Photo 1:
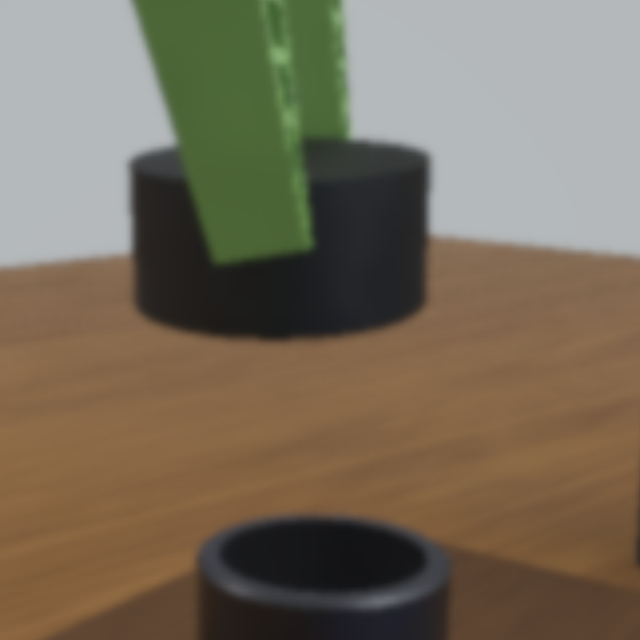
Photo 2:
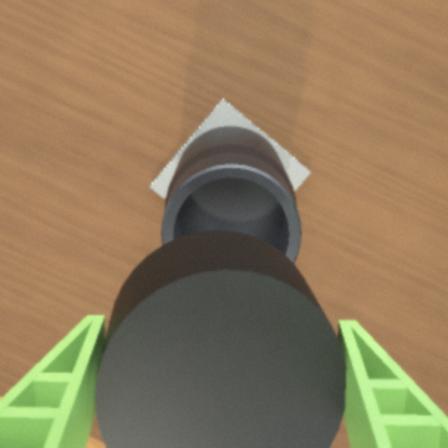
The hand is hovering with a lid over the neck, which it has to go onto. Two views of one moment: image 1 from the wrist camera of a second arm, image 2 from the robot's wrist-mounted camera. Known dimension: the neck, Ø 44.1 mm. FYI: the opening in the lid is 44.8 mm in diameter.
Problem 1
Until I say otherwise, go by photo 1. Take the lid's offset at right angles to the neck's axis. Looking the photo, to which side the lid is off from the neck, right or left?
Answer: Left

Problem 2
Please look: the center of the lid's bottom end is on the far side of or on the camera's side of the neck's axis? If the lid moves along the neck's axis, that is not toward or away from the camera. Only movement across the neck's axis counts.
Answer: Far side

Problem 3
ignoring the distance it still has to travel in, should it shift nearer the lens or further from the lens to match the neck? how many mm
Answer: nearer the lens, 5.4 mm

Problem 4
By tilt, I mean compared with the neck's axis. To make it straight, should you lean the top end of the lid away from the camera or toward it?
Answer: away

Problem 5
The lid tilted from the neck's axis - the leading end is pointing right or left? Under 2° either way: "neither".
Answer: neither
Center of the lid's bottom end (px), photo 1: (278, 300)
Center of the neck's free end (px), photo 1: (322, 553)
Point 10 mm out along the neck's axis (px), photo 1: (323, 498)
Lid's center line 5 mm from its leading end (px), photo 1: (278, 271)
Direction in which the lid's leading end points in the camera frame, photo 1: [0.03, 0.94, 0.33]
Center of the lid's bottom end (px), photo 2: (214, 331)
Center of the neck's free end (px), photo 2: (231, 234)
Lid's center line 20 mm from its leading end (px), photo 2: (222, 380)
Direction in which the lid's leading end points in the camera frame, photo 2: [-0.10, -0.08, 0.99]
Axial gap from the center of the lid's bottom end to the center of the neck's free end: 43.5 mm
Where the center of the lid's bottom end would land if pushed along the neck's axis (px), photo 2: (217, 262)
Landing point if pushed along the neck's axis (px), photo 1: (276, 541)
